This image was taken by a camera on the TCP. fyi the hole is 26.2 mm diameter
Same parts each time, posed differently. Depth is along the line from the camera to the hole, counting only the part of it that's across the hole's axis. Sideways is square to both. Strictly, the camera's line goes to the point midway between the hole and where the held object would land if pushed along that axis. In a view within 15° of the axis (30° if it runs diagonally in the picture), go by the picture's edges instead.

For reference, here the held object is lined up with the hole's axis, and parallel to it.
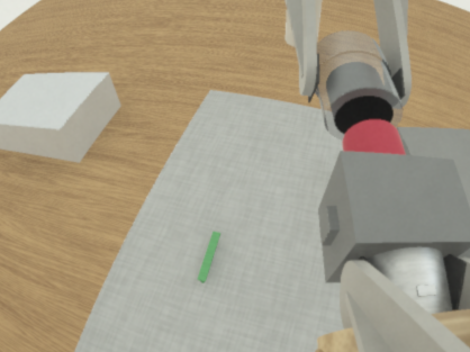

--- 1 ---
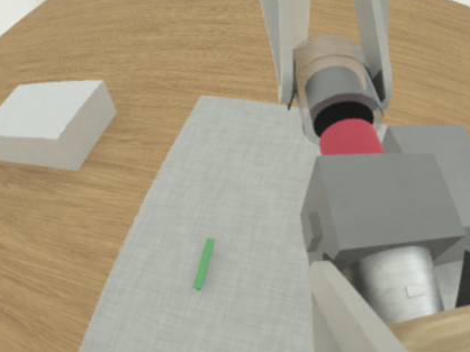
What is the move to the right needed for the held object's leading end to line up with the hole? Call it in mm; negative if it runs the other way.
0.4

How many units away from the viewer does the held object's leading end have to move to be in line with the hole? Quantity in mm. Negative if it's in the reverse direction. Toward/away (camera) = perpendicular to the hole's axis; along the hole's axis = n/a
0.7

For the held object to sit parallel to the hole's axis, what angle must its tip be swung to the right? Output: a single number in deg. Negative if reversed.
3.4

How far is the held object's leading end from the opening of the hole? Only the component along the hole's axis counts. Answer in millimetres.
8.7 mm

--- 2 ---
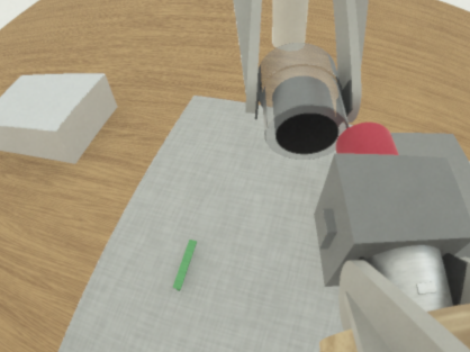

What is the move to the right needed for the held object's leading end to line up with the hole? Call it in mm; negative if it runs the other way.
-21.9

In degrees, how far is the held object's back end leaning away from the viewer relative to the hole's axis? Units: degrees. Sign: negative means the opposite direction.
-1.3

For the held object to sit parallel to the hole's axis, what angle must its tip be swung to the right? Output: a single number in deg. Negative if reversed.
2.8

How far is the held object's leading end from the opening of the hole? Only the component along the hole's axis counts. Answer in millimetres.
4.3 mm

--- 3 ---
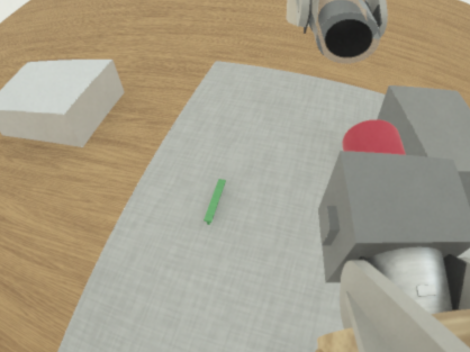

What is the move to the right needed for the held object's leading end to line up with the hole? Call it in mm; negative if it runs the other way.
4.8

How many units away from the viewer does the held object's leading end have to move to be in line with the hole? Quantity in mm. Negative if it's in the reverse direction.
-0.4

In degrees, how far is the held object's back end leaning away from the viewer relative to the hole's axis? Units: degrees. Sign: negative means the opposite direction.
-1.0

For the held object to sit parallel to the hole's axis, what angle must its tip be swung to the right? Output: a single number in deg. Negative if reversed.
0.9

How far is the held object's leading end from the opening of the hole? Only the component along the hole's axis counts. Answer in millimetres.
67.9 mm

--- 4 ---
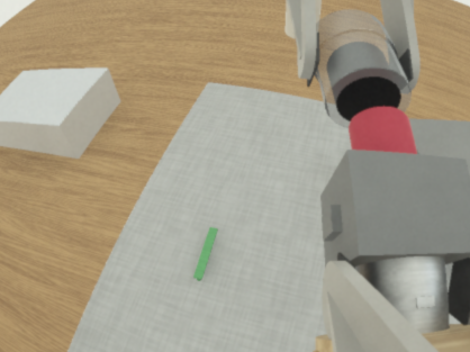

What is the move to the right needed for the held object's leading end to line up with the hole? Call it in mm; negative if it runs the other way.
-0.9

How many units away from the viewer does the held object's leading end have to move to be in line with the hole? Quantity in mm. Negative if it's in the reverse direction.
-3.8

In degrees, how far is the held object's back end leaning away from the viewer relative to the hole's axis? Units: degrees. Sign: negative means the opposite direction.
8.3

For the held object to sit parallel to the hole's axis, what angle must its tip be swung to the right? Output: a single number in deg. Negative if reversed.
-4.6

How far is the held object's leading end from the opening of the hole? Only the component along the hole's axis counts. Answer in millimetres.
8.6 mm

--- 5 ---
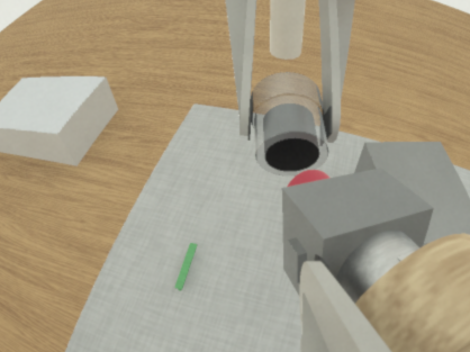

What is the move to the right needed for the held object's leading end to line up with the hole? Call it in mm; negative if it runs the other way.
-5.1

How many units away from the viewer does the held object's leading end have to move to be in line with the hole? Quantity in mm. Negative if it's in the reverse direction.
-1.9

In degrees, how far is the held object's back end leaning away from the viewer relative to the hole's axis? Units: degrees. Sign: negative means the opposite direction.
-26.1

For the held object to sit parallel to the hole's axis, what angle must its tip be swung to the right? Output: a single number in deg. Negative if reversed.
21.9

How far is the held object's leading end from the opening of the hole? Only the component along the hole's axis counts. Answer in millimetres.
19.9 mm

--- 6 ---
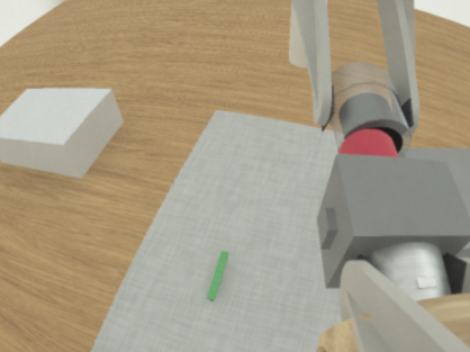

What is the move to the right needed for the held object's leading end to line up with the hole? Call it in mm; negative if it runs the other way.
4.5

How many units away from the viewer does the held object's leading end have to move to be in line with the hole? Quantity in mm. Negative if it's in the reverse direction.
8.5

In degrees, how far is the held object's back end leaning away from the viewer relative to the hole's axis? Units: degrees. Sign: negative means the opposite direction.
-3.3

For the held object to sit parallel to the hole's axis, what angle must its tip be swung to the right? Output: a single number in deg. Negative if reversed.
1.7

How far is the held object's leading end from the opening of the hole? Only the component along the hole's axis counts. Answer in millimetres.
6.6 mm

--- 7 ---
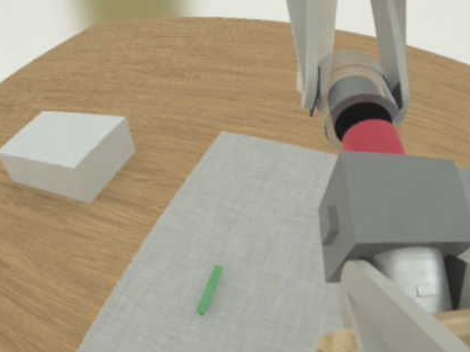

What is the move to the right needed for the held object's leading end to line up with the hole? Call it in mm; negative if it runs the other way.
-1.1

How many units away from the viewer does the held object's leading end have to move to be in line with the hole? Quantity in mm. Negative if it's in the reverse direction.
2.5

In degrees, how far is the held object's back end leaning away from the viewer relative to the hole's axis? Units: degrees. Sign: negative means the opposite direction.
10.0

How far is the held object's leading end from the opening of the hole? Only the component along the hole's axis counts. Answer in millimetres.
11.5 mm
